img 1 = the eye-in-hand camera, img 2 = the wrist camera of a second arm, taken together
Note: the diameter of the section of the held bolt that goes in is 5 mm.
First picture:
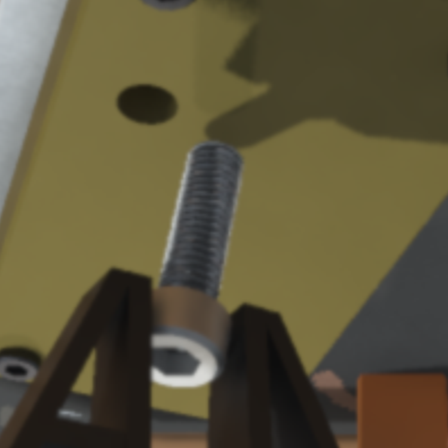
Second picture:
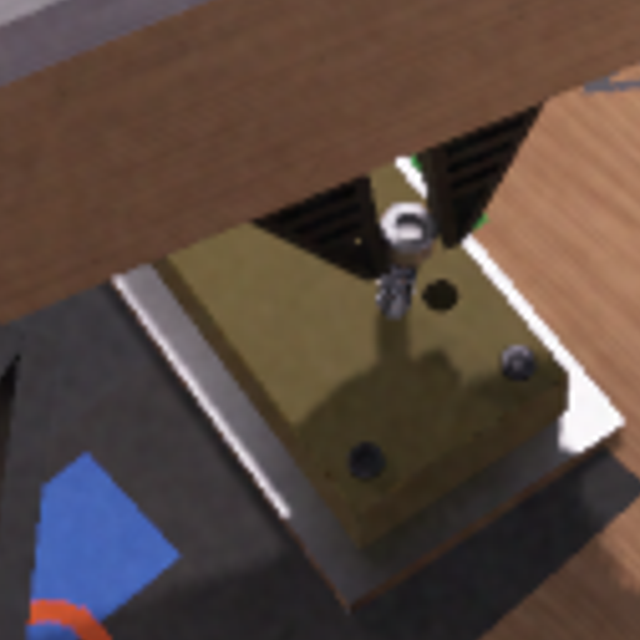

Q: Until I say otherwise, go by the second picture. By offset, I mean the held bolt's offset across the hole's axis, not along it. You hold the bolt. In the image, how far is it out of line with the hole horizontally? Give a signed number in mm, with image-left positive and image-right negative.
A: +6.8 mm

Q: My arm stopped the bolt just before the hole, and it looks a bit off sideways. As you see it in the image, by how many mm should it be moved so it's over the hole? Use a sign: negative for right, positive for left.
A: -6.8 mm

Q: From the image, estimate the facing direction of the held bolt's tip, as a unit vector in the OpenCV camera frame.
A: [-0.14, 0.48, 0.87]

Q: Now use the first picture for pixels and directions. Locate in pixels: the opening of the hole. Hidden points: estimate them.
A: (147, 104)

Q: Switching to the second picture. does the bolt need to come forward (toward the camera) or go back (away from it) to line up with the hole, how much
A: back, 2.3 mm

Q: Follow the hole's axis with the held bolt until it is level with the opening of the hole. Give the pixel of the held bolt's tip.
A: (393, 311)

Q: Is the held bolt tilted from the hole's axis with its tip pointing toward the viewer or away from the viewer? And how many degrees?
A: Toward, 1 deg

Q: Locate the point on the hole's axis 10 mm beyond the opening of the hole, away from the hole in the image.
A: (440, 261)

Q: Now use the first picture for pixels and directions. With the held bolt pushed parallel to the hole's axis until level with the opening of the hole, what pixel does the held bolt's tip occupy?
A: (218, 136)

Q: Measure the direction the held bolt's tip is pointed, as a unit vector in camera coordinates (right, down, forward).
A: [0.16, -0.74, 0.65]

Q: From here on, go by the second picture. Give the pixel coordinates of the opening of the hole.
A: (440, 296)

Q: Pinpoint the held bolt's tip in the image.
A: (393, 303)

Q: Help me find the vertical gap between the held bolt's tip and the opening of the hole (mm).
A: 2.5 mm

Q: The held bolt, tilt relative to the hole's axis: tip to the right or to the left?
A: Left

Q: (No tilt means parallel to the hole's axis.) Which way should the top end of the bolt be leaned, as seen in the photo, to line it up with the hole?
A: Left

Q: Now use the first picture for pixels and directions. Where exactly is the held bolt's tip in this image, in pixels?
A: (216, 159)

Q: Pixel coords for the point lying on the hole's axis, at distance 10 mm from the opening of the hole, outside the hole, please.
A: (135, 199)

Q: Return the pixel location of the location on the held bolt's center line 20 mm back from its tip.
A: (176, 348)
